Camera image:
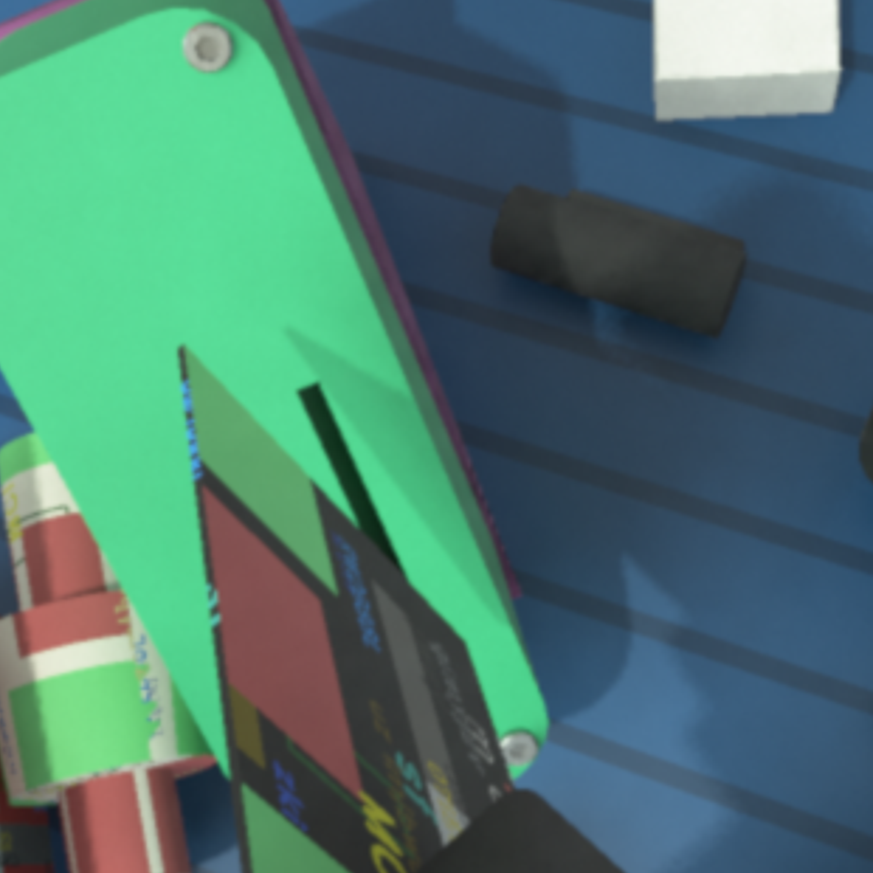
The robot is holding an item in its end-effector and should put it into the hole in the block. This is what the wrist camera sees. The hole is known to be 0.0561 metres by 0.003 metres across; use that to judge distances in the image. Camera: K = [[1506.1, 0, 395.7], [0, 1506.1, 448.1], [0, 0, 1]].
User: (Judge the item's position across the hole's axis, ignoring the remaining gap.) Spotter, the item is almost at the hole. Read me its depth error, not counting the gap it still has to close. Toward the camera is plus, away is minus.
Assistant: +19 mm

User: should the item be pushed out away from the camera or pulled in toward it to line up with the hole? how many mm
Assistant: pushed out away from the camera, 19 mm

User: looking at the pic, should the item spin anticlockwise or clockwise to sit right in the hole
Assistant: clockwise

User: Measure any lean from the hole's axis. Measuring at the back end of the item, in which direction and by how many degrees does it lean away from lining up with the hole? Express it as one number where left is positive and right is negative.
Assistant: -4.2°

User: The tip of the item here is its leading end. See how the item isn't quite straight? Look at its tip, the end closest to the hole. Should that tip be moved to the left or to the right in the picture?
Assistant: Right

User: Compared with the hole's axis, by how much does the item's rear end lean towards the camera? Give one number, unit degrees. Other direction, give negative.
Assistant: -9.0

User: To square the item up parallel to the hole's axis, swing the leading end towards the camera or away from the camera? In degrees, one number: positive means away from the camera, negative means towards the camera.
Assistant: 9.0

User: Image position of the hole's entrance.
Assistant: (393, 573)

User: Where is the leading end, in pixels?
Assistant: (333, 506)

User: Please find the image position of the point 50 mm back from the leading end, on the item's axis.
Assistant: (418, 837)

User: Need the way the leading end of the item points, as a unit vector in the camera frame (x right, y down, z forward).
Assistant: [-0.18, -0.53, 0.83]

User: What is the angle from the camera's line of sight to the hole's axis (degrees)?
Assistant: 29.3 degrees

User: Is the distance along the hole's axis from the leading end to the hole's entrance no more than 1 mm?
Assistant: no

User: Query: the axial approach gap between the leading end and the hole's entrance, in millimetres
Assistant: 16 mm

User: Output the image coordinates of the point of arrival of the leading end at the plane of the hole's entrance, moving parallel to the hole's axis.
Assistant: (326, 449)

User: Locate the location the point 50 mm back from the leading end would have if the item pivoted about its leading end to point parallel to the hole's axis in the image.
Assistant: (364, 775)

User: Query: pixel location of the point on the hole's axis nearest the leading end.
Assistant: (404, 638)

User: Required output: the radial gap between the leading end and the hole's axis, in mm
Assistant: 19 mm
